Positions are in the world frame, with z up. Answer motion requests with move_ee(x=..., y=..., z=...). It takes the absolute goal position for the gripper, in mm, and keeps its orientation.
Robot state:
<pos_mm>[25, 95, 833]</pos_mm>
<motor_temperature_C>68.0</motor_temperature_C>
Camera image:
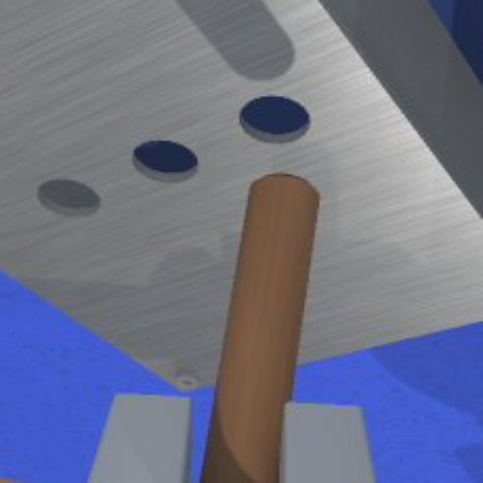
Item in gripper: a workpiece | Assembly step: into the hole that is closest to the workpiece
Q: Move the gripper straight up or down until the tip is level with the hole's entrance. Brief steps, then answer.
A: Now at [25, 95, 833]
Move by [0, 0, -14]
x: 25 + 0 = 25
y: 95 + 0 = 95
z: 833 - 14 = 819
=> move_ee(x=25, y=95, z=819)
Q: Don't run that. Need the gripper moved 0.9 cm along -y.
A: move_ee(x=25, y=86, z=833)
